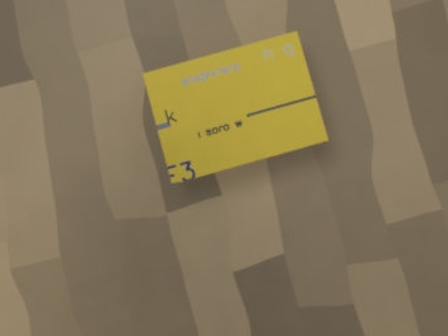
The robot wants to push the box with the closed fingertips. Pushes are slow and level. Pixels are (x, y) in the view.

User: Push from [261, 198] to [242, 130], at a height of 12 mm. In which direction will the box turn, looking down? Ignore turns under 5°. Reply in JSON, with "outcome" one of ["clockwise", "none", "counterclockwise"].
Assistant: {"outcome": "none"}

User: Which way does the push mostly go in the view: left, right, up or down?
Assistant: up
